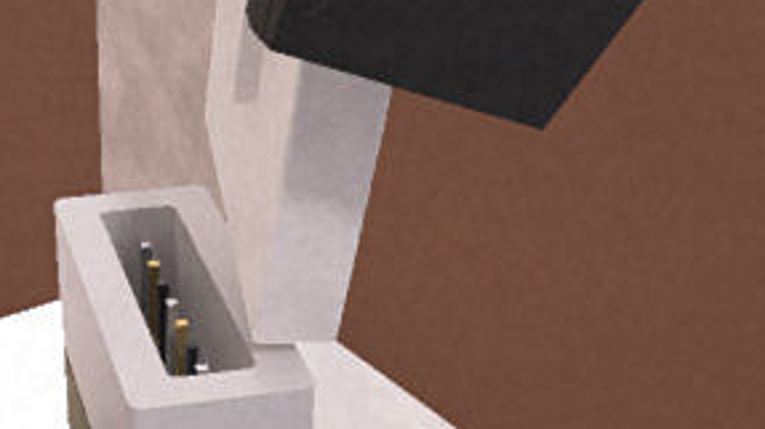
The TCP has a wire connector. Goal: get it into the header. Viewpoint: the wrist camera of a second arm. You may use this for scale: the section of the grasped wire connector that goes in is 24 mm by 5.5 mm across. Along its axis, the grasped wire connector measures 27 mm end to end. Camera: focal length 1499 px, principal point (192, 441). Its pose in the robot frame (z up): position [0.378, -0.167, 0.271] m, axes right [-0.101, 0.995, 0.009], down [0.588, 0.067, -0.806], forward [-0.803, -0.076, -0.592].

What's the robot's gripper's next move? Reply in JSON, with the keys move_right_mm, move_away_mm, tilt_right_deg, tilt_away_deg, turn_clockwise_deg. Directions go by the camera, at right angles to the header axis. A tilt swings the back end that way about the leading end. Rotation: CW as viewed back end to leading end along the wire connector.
{"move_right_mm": -6.4, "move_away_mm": -1.5, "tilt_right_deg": -5, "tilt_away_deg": 14, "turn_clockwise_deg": -5}
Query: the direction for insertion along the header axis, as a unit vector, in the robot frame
[0.03, 0.01, -1.00]
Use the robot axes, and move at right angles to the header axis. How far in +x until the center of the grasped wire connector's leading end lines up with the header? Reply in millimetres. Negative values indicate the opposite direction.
2.0
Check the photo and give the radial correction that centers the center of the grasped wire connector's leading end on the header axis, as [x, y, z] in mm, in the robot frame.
[2.0, -6.3, 0.0]
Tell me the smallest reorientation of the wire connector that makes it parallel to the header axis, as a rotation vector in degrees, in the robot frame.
[6, -14, 0]
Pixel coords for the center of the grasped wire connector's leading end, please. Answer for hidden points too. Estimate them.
(265, 221)
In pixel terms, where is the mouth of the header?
(171, 283)
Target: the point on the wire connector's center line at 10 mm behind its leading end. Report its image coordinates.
(284, 101)
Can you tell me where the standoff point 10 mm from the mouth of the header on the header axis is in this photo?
(170, 148)
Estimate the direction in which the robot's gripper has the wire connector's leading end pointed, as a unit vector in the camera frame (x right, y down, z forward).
[-0.09, 0.65, 0.75]
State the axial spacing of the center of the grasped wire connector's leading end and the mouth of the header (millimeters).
4.0 mm
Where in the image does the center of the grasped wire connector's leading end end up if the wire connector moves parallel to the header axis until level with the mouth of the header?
(264, 274)
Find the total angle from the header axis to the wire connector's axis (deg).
15°
